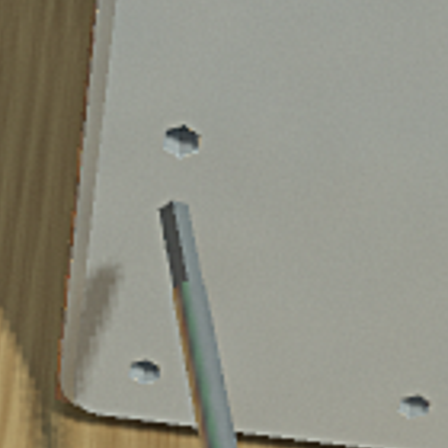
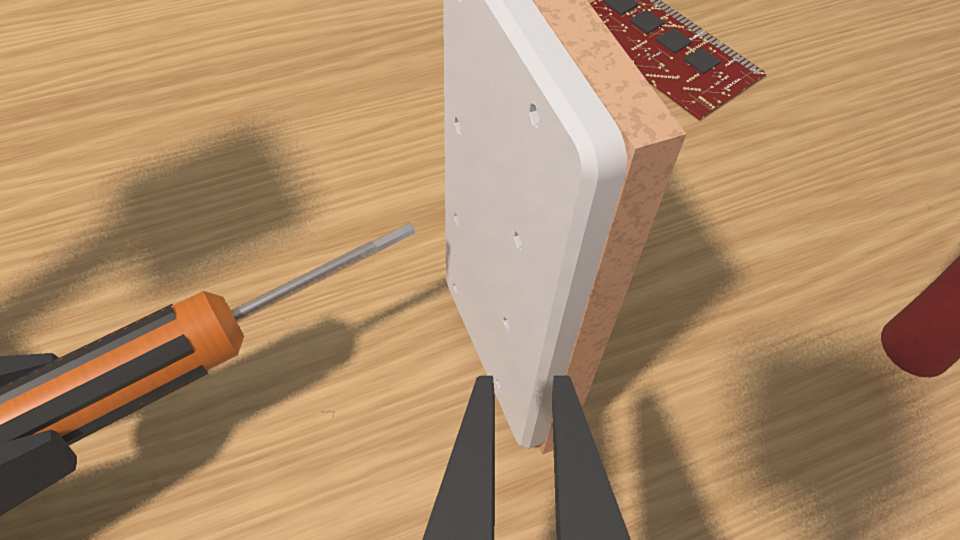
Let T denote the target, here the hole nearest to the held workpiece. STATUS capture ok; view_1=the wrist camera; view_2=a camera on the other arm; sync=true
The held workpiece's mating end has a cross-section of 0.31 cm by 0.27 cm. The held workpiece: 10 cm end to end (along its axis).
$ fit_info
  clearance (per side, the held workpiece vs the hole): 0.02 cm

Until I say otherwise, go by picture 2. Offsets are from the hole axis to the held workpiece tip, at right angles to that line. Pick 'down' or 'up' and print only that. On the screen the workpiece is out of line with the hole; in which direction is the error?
up
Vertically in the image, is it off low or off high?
High
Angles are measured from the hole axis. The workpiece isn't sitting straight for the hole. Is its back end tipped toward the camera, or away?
Toward
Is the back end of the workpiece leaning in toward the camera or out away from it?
toward
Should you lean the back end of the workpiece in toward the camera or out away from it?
away
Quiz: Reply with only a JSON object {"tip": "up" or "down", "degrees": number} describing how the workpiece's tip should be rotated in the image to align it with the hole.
{"tip": "down", "degrees": 9.7}
